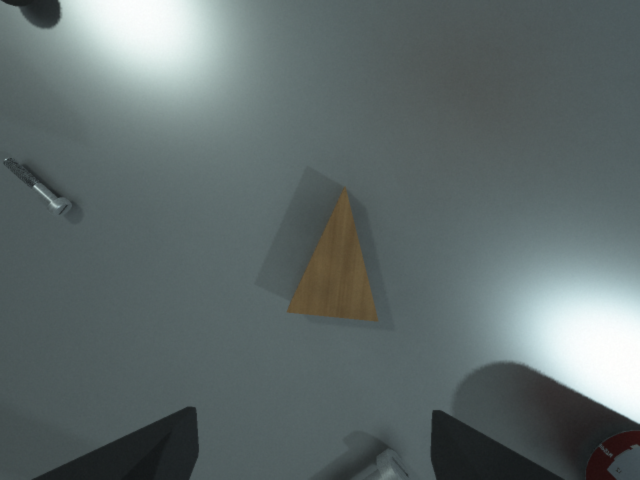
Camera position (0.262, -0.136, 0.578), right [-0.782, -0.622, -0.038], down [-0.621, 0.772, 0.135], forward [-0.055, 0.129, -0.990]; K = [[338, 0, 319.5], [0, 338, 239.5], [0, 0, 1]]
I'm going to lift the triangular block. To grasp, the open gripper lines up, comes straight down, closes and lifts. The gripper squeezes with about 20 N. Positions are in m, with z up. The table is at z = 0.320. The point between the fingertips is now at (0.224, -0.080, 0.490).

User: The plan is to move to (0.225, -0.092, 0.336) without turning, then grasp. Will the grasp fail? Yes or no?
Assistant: No

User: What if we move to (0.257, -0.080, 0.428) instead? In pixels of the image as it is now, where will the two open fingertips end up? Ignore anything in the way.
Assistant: (192, 296) and (336, 296)

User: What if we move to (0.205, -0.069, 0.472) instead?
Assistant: (244, 449) and (437, 452)

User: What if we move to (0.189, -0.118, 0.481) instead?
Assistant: (371, 391) and (596, 393)

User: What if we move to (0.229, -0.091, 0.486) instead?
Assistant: (211, 381) and (439, 384)

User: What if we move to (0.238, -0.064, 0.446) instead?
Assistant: (189, 364) and (348, 366)

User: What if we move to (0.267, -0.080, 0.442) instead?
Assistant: (161, 292) and (319, 292)
